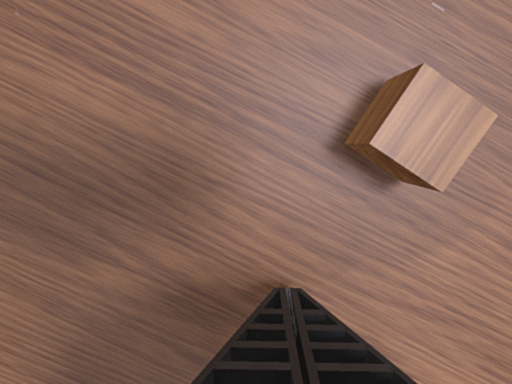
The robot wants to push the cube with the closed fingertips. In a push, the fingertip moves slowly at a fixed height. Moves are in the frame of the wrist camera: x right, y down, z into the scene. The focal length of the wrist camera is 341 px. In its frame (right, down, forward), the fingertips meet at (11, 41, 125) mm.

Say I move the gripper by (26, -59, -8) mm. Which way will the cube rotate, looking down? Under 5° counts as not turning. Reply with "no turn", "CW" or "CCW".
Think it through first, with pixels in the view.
The push goes from (286, 303) to (364, 138).
In the view, it goes mostly up.
The center of mass is at (412, 131). Projected to the push's height, it's at (405, 131).
The push's line passes left of the center of mass.
Pushing up, left of the center of mass, turns it clockwise.
Answer: CW

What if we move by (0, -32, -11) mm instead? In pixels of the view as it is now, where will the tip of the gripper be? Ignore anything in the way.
(289, 218)

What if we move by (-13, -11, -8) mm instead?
(250, 279)

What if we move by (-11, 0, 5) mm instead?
(256, 299)
